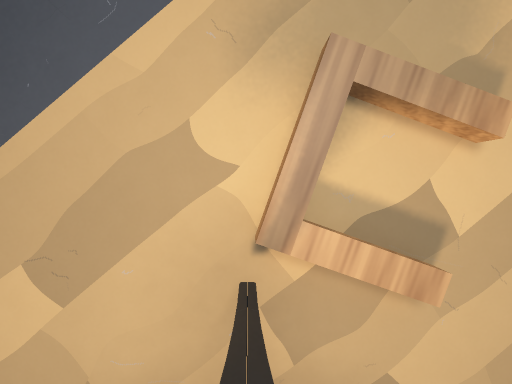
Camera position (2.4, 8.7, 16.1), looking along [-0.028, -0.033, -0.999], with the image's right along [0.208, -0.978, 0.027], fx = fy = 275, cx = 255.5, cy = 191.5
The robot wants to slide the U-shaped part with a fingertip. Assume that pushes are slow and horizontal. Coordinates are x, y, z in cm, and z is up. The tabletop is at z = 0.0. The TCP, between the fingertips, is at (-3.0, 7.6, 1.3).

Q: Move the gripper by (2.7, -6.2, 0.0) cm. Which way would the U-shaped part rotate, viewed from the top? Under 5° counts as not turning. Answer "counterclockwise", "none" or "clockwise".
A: counterclockwise

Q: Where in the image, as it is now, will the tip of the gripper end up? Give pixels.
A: (368, 258)

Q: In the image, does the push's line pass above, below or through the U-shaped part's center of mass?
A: Below it

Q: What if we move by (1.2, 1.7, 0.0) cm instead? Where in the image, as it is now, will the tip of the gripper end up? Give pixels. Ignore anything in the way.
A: (222, 256)

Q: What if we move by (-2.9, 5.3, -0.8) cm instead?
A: (147, 310)
